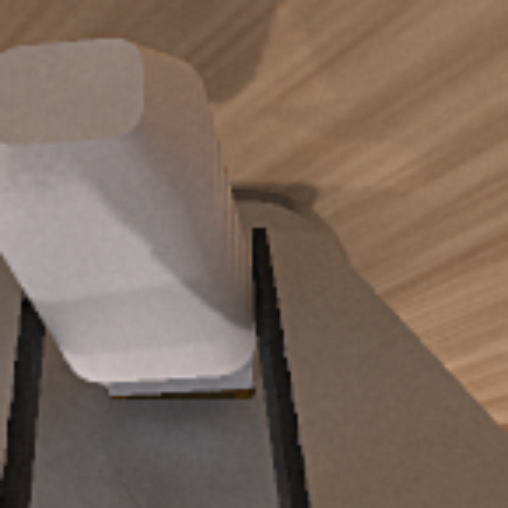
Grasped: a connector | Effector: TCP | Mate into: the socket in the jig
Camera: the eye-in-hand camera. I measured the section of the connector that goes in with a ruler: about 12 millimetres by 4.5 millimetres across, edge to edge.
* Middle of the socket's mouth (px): (181, 369)
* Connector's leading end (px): (181, 366)
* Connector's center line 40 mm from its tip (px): (95, 162)
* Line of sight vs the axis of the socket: 13°
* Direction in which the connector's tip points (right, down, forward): [0.16, 0.37, 0.91]

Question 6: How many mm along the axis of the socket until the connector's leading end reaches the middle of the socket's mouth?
Unclear from nearly end-on: roughly 4 to 20 mm. A look from the side would help.
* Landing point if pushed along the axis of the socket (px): (181, 383)
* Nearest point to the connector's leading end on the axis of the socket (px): (181, 353)
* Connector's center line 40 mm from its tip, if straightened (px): (188, 212)

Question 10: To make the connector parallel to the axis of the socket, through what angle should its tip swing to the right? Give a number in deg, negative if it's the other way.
-8

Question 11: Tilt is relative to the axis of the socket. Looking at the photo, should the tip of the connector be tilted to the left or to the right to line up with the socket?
To the left.

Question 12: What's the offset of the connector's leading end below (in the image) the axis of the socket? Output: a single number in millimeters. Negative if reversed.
1.2

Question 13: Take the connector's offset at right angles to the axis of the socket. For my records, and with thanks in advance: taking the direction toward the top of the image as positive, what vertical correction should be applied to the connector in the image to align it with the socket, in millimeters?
+1.2 mm

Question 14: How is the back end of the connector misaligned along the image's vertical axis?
Tilted up

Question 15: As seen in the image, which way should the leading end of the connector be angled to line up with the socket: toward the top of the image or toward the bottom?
top
